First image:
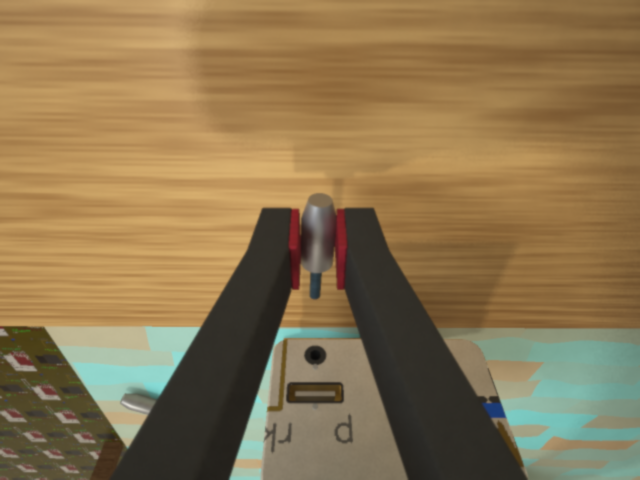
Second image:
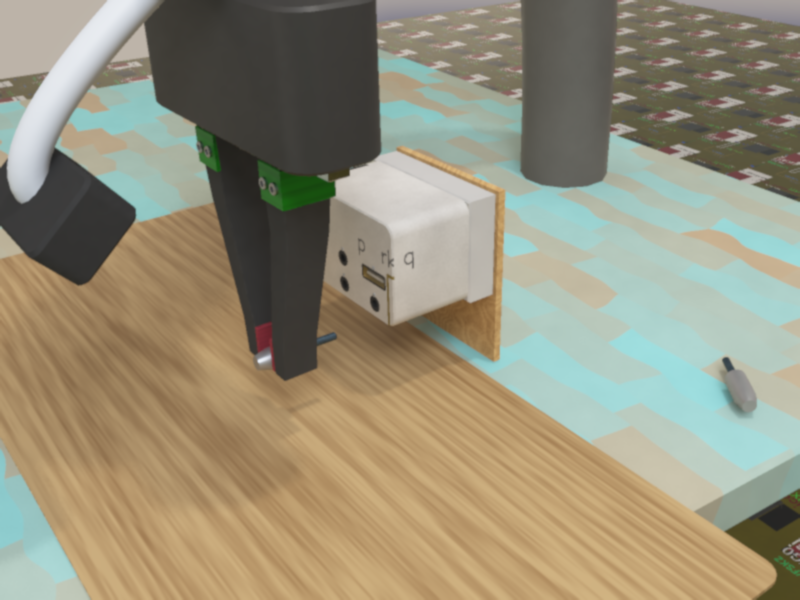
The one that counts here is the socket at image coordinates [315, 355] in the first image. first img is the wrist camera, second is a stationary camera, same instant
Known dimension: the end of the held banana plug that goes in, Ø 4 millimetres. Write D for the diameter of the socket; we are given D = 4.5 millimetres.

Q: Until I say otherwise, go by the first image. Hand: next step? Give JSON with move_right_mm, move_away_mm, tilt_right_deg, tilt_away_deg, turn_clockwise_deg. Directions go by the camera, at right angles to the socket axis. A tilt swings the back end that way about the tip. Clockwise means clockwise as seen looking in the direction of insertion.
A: {"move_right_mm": 0.4, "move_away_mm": -9.3, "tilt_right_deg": -2, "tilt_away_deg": 0, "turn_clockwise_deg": 0}
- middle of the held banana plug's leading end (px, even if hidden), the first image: [314, 296]
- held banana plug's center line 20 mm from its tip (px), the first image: [317, 256]
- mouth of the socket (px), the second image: [374, 303]
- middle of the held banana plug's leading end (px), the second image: [335, 335]
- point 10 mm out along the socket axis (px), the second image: [358, 310]
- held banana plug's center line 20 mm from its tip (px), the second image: [299, 348]
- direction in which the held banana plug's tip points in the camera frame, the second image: [0.82, -0.29, 0.49]
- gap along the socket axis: 23.9 mm
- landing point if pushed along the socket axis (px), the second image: [375, 320]
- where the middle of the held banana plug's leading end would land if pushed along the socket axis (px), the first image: [314, 334]
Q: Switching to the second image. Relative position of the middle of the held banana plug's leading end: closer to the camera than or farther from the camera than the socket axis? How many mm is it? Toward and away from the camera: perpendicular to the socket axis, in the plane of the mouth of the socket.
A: 4.9 mm farther
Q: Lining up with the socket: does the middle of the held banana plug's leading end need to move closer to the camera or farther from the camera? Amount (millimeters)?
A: 4.9 mm closer
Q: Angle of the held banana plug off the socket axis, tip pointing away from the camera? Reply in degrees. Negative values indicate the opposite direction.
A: -1.6
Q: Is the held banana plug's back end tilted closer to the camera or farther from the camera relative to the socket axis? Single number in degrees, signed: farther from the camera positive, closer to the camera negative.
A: 1.6
